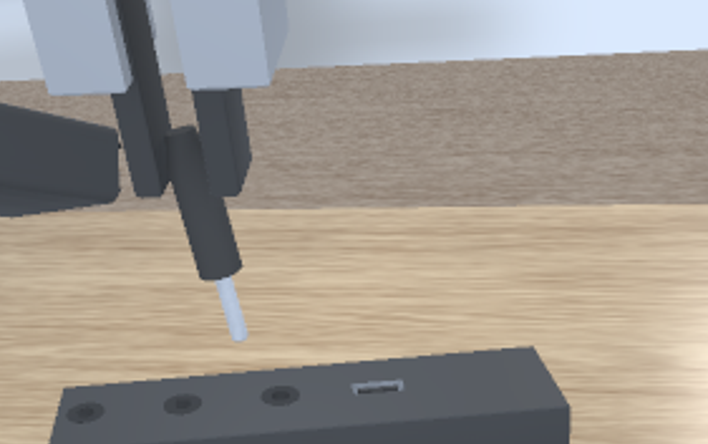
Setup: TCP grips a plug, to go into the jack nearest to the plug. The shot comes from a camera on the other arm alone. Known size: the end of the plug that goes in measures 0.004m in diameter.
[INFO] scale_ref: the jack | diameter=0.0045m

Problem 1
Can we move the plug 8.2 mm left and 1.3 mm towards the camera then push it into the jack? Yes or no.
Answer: No. That move goes the wrong way. Swing the plug's top 10° right and 2° towards the camera, pivoting on its tip. Move the plug 8.2 mm right and 1.3 mm towards the camera. Then push it straight in.
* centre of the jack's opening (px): x=280, y=395
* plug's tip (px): x=240, y=339
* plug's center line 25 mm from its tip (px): x=213, y=243
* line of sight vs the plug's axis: 66°
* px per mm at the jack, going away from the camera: 2.1
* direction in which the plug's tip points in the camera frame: [0.26, 0.90, 0.34]
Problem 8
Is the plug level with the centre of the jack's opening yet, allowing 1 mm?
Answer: no
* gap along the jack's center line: 15.5 mm
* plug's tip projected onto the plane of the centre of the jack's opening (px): x=246, y=395
